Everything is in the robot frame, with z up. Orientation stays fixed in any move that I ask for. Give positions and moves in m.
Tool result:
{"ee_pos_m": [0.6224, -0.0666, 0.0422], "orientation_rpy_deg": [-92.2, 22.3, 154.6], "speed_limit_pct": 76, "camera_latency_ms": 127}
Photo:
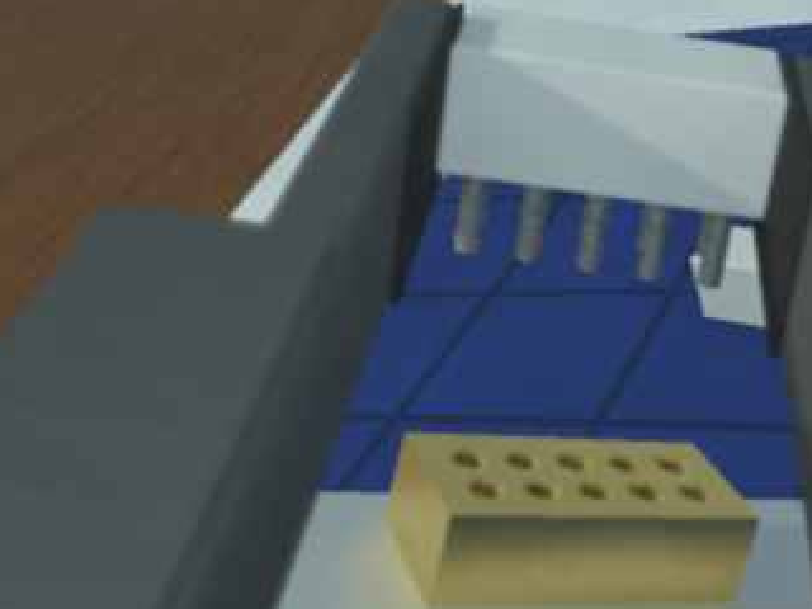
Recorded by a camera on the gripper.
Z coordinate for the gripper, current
0.0422 m
